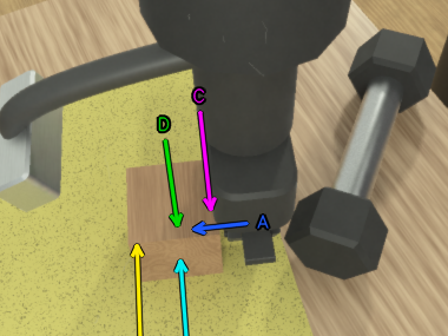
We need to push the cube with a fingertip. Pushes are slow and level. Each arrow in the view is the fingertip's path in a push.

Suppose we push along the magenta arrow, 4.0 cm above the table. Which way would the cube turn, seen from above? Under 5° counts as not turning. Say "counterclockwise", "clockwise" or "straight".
clockwise
